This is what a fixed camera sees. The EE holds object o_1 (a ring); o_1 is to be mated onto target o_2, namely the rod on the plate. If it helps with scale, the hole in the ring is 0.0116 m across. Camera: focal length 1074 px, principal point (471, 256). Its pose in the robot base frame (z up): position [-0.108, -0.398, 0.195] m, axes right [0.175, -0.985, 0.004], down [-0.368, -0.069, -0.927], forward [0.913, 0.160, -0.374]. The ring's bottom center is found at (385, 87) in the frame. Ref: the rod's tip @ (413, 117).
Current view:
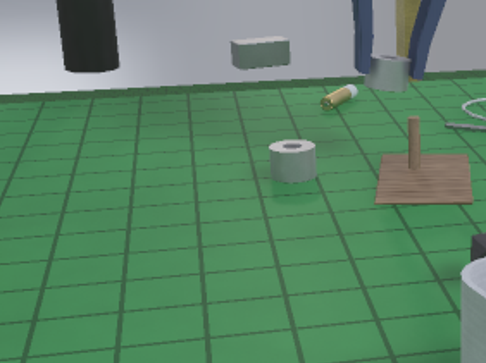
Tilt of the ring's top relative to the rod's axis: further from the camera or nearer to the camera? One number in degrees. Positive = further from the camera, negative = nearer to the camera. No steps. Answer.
+4

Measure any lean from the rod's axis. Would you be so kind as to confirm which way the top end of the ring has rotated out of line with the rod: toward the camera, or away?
Away

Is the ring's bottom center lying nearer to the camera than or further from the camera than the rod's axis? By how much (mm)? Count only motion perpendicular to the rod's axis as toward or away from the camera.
Can't tell exactly from this view: probably between 27.0 mm further and 44.0 mm further. A closer look or another angle would help.

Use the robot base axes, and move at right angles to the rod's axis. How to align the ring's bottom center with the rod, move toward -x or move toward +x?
-x

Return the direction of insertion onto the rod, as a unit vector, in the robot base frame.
[0.00, 0.00, -1.00]

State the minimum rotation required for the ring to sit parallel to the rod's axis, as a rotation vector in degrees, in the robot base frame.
[-7, -6, 0]

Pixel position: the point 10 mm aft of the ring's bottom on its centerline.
(387, 71)

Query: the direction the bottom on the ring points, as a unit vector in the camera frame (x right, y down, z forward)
[-0.13, 0.95, 0.30]

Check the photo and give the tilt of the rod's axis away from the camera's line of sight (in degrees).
75°

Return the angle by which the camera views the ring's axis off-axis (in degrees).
81°

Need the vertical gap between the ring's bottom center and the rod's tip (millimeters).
10.7 mm

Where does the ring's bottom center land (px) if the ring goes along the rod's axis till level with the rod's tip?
(386, 104)

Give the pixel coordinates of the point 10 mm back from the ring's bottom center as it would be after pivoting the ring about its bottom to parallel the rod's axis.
(385, 71)
